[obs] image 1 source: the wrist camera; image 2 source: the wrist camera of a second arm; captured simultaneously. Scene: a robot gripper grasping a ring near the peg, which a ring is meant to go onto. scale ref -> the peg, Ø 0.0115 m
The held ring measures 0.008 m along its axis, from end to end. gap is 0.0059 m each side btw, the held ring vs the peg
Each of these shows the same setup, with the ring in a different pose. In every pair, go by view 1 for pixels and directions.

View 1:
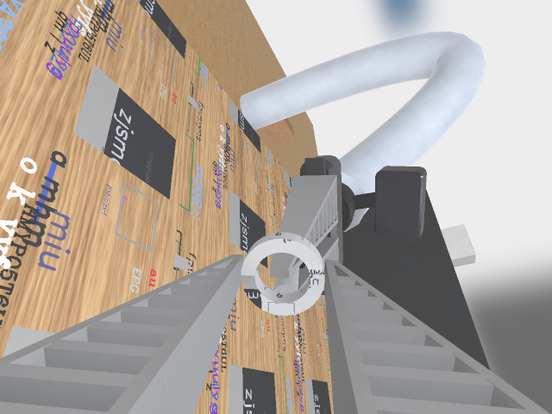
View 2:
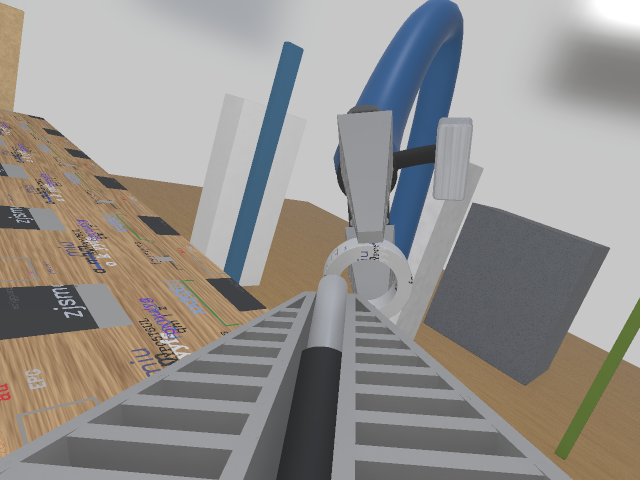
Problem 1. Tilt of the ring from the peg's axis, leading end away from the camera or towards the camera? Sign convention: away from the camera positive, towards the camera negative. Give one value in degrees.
-3.2
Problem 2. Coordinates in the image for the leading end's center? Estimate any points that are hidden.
[283, 269]
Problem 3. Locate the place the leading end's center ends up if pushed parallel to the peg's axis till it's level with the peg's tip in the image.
[284, 268]
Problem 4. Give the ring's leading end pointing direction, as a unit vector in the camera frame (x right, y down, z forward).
[0.10, -0.26, 0.96]

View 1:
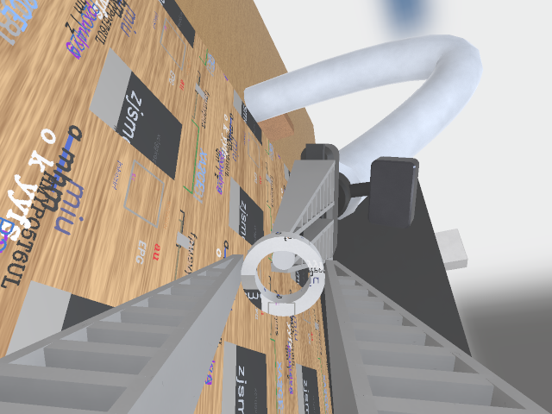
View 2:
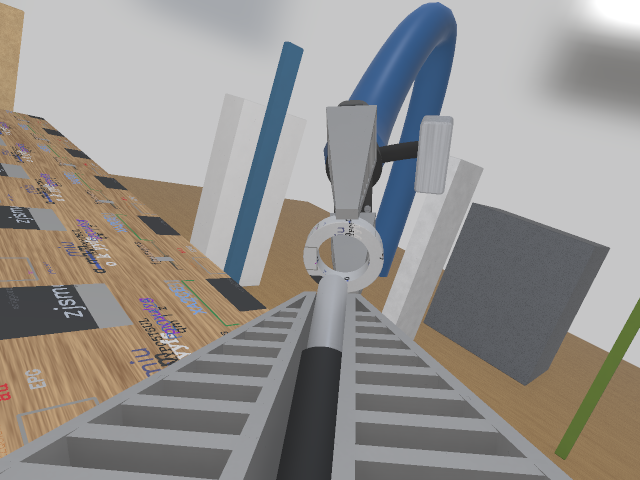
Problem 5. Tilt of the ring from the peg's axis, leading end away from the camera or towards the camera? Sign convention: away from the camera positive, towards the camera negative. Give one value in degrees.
1.4
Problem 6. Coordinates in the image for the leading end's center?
[283, 270]
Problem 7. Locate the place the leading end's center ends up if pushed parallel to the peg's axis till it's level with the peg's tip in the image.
[286, 253]
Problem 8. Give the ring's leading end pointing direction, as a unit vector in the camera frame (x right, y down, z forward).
[0.05, -0.19, 0.98]

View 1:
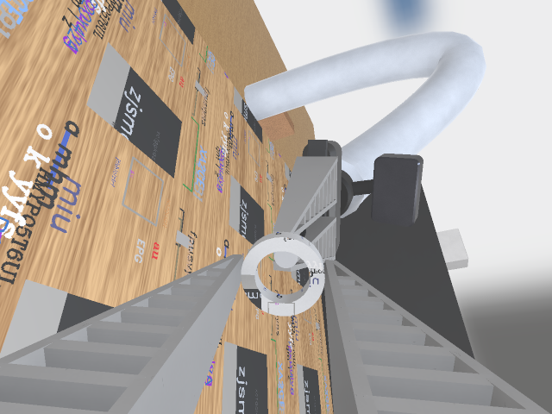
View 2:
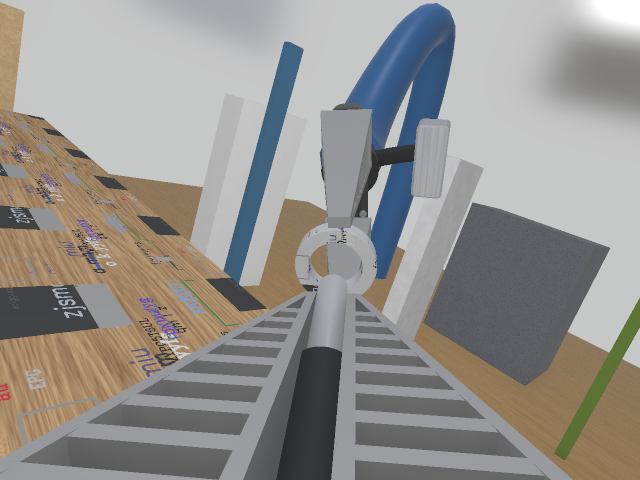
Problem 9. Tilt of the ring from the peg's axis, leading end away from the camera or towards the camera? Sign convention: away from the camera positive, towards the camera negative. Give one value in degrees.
0.0
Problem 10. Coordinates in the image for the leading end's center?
[283, 270]
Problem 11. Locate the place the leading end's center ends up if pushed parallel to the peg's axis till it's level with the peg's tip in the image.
[285, 257]
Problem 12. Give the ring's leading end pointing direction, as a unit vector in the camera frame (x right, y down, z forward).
[0.09, -0.21, 0.97]
